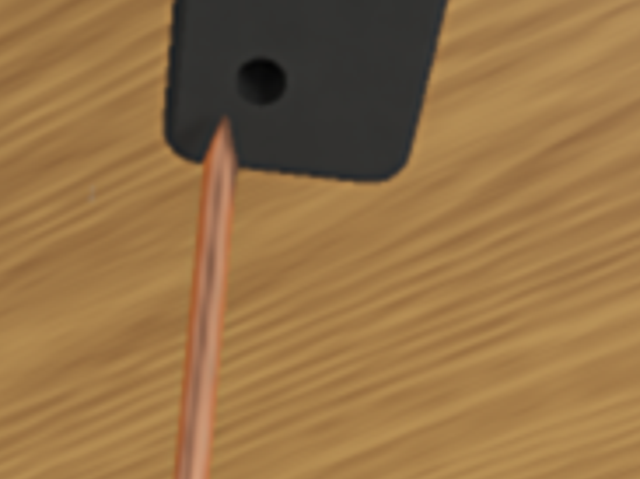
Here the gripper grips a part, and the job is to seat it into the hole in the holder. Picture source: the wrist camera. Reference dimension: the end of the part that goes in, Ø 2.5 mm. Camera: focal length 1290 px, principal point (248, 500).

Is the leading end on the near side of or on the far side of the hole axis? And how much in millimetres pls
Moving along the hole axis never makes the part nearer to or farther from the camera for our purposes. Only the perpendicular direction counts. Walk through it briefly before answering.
Leading end at (224, 117), hole at (261, 82)
Gap along the axis ≈ 0.9 mm
Pushed straight in, it lands at (225, 110)
Its miss has a component of 30.3 px to the far side
Scale that way ≈ 12.71 px/mm
Offset = 30.3 / 12.71 = 2.4 mm
=> 2.4 mm to the far side
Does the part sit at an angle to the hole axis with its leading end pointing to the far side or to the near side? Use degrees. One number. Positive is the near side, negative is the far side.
+35
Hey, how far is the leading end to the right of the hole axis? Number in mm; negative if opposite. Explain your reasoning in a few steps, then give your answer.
Leading end at (224, 117), hole at (261, 82)
Gap along the axis ≈ 0.9 mm
Pushed straight in, it lands at (225, 110)
Its miss has a component of 34.6 px left
Scale that way ≈ 13.87 px/mm
Offset = 34.6 / 13.87 = 2.5 mm
=> -2.5
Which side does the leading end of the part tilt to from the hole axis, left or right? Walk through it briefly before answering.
Leading end at (224, 117)
20 mm back along its center line: (200, 385)
If it were straight, that would be at (214, 284)
The difference has a component of 13.4 px left
At about 15.23 px/mm, that's 13.4 / 15.23 = 0.9 mm
Its rear end leans asin(0.9 / 20) = 3° that way, so its leading end points right
=> right
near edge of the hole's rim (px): (262, 57)
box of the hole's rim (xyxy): [235, 57, 287, 105]
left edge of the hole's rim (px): (235, 80)
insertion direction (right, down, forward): [0.02, -0.72, 0.69]
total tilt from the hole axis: 35 degrees
